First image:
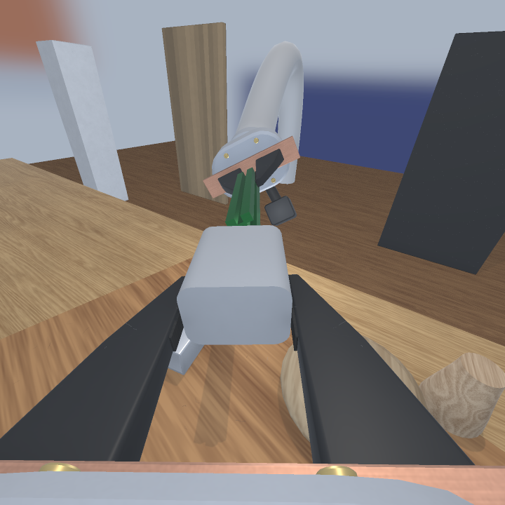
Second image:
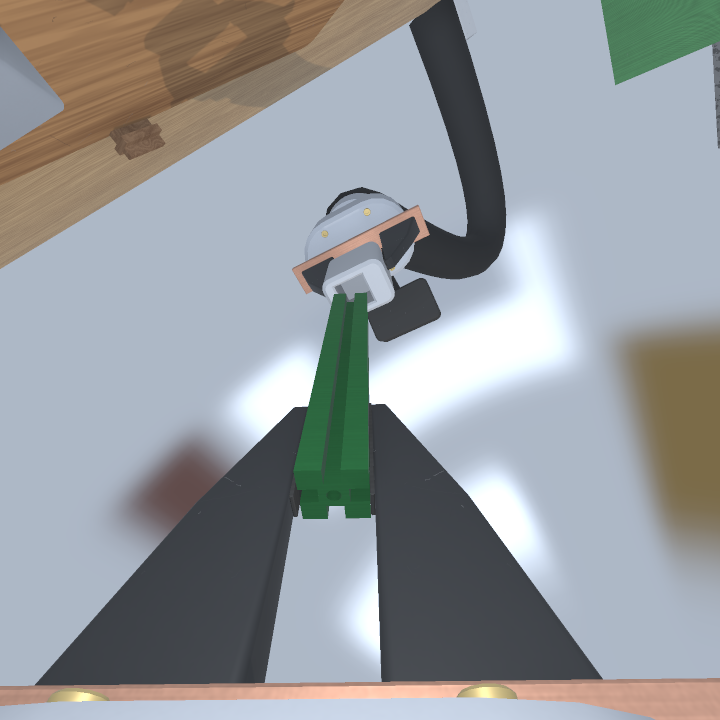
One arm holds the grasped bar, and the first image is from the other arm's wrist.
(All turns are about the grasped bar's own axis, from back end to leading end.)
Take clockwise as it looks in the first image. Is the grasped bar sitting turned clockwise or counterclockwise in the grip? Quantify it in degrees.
0.0 deg
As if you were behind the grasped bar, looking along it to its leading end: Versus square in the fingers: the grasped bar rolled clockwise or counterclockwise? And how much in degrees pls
0.0 deg
